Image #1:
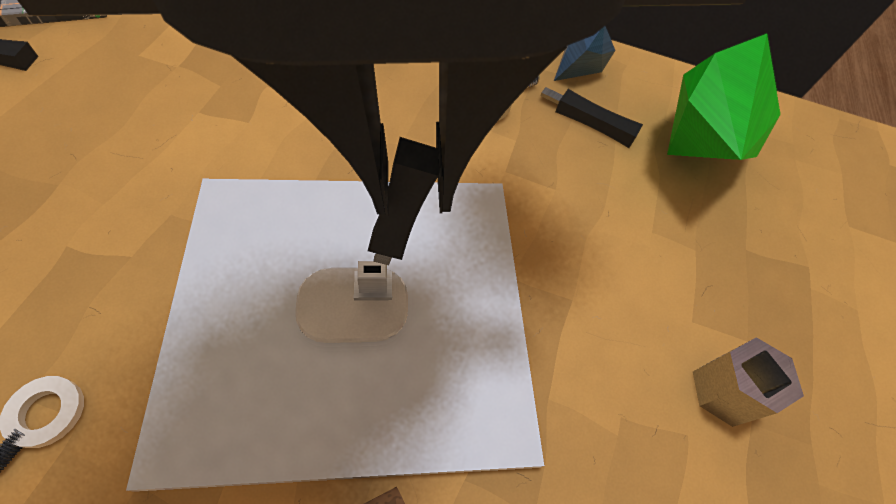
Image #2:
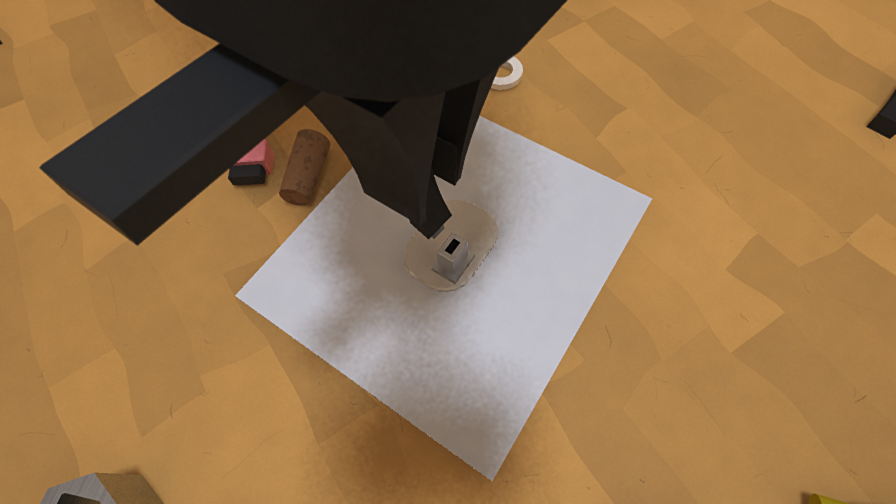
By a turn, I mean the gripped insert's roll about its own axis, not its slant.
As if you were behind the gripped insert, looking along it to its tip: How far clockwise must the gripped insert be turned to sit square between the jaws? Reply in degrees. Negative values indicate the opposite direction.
-11
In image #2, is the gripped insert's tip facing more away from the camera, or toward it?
Away
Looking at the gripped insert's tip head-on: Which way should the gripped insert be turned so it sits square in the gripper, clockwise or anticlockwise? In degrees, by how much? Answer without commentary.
Clockwise, 11°
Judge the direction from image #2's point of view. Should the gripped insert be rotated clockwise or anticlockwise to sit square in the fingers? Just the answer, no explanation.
Anticlockwise
